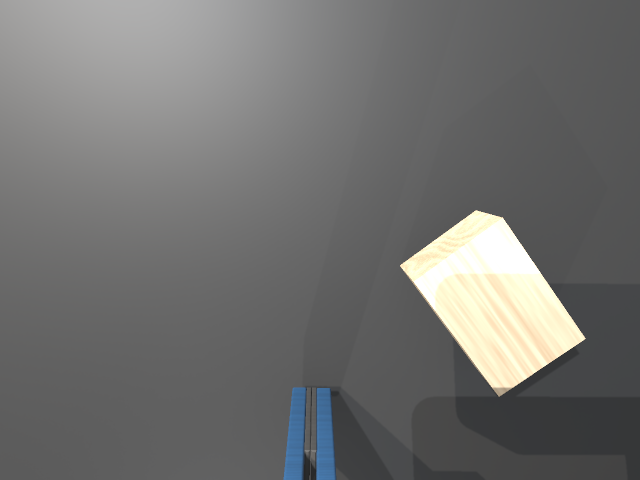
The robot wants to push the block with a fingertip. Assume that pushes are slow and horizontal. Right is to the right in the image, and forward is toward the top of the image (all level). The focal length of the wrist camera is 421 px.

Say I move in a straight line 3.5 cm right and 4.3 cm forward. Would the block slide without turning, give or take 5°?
No.
